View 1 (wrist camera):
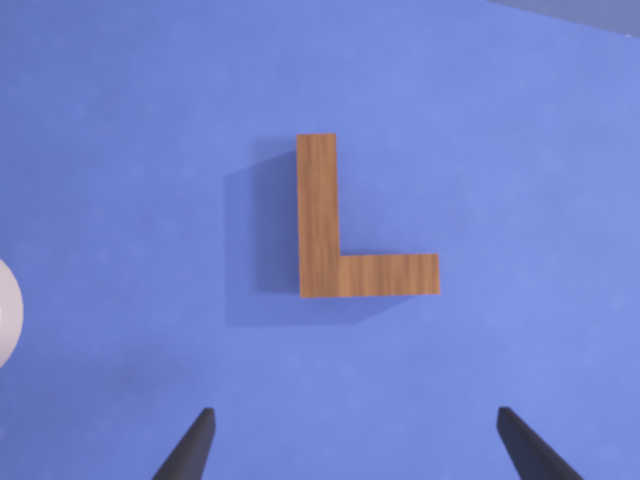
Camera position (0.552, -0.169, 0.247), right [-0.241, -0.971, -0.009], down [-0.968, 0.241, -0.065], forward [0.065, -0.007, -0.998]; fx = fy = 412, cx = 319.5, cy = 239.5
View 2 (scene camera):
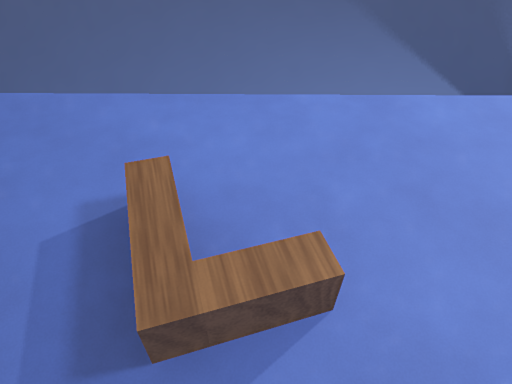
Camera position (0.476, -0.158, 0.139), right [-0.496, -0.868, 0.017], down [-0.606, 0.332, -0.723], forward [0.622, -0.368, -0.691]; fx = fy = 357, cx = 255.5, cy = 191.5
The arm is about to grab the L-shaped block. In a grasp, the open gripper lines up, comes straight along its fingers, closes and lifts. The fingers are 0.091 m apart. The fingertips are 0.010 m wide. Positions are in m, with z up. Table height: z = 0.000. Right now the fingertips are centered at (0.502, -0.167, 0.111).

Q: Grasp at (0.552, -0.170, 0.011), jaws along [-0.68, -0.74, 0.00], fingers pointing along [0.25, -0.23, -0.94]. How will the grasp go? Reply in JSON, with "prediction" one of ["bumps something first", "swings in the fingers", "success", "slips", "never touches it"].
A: {"prediction": "slips"}
